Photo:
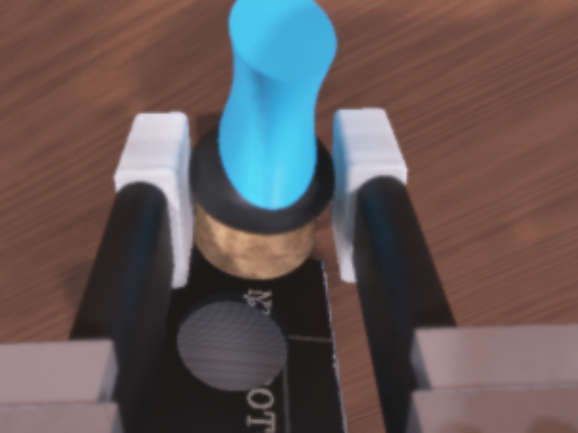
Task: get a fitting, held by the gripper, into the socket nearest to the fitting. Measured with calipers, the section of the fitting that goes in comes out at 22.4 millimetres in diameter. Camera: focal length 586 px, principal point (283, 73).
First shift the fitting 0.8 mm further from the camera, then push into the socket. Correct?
Not yet. Tilt the fitting's tail end 3° to the right, pivoting on its tip. Then make that move, and push it straight in.
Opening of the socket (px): (234, 337)
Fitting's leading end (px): (253, 235)
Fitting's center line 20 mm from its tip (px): (265, 146)
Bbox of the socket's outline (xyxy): [177, 292, 289, 390]
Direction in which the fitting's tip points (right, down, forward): [-0.13, 0.89, 0.44]
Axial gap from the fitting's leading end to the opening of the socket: 29.4 mm
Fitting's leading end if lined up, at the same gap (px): (255, 233)
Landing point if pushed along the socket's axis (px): (232, 340)
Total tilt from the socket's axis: 3°
